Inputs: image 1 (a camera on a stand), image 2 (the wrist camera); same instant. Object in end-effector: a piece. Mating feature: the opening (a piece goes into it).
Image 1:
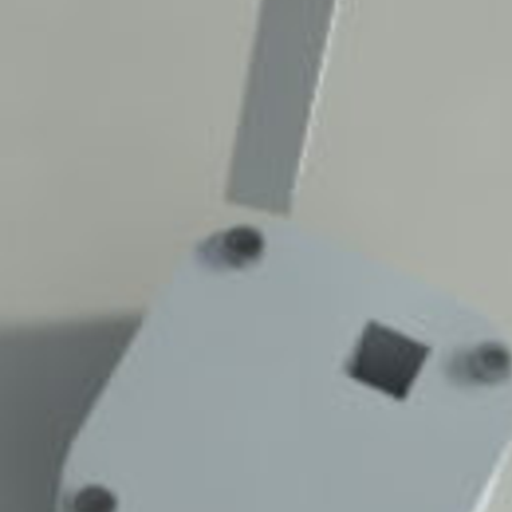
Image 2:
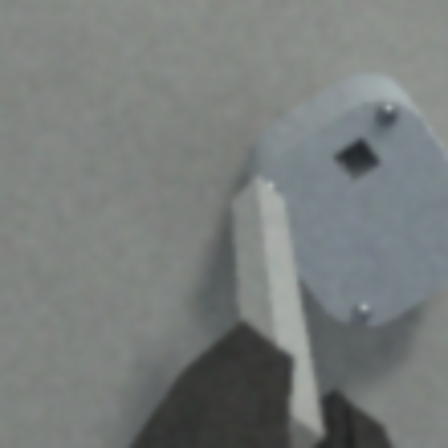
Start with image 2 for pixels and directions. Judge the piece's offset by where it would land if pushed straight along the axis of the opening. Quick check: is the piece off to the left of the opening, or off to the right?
It's off to the left.

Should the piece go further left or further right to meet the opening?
right

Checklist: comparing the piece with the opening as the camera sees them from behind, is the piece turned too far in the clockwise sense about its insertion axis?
No
